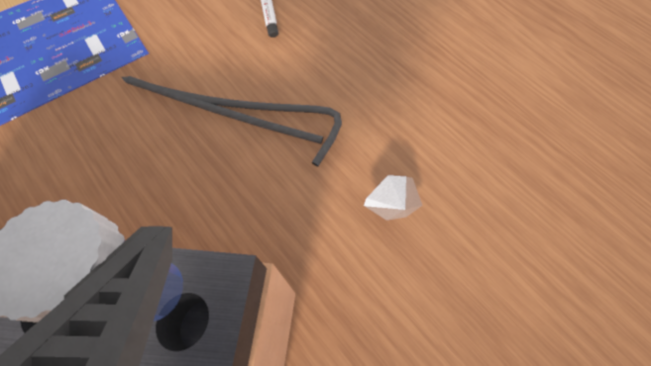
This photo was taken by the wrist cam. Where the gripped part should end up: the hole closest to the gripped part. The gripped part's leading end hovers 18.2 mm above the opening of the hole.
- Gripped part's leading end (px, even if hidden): (155, 291)
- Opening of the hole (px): (182, 321)
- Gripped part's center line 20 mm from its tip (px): (120, 280)
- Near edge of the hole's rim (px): (206, 328)
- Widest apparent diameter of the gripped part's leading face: 60 px
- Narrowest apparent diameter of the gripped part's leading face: 46 px
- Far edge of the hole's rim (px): (158, 314)
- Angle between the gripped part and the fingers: 39°
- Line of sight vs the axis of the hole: 18°
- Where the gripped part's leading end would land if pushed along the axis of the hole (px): (179, 299)
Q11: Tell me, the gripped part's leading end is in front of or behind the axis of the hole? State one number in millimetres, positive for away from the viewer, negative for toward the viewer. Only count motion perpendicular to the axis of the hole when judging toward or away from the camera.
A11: +3
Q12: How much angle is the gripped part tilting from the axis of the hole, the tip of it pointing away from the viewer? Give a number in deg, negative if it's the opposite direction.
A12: +1
